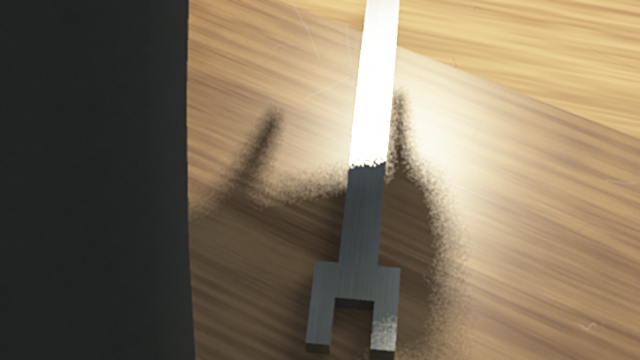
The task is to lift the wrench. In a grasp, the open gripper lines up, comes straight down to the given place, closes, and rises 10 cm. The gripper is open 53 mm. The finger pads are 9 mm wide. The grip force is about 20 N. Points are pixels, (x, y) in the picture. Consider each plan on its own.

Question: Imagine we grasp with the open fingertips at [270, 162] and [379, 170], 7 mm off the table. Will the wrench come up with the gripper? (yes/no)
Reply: no

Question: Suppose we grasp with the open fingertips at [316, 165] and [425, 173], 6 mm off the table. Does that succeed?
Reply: Yes

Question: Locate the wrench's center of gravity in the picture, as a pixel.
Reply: [367, 170]

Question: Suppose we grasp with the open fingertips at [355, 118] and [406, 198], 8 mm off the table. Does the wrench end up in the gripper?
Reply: No

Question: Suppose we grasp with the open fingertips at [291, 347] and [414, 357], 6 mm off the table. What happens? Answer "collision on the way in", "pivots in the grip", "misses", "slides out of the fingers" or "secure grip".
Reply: pivots in the grip

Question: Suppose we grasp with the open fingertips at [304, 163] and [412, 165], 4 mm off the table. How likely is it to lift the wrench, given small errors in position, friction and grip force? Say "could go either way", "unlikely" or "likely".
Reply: likely

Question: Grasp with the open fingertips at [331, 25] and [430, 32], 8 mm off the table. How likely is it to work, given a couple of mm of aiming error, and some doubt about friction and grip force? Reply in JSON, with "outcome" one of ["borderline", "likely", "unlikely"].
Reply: {"outcome": "borderline"}
